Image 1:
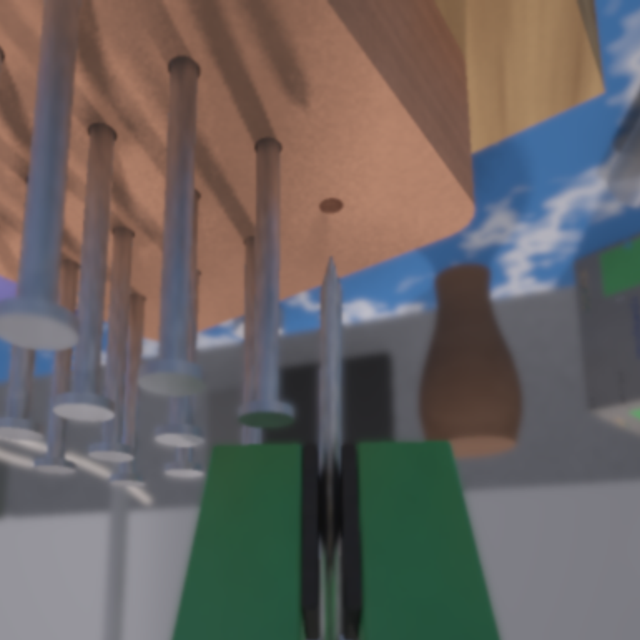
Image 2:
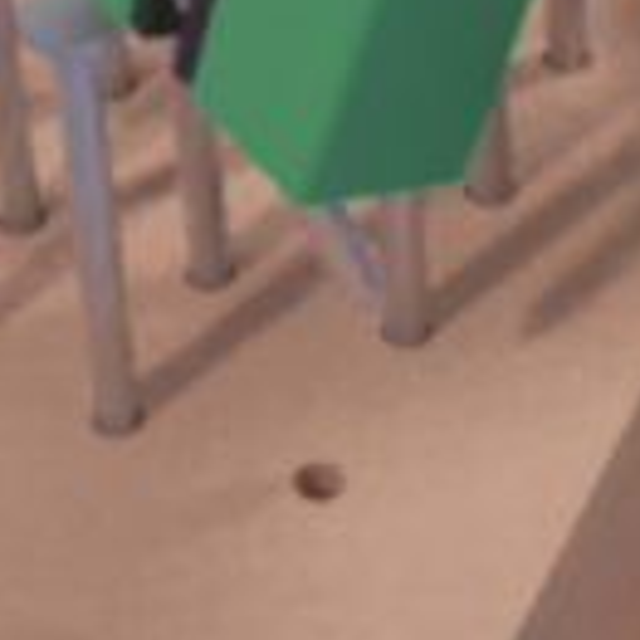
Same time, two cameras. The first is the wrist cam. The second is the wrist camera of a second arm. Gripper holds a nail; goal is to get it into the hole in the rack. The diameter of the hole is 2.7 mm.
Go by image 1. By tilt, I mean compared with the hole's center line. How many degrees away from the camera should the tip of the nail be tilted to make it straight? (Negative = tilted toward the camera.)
17.7°
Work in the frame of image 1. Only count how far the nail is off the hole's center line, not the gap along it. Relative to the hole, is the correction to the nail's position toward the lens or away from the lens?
Away from the lens
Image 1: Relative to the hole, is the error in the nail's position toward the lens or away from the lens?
Toward the lens
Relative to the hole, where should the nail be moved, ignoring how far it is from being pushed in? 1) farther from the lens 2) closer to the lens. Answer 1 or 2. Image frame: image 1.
1
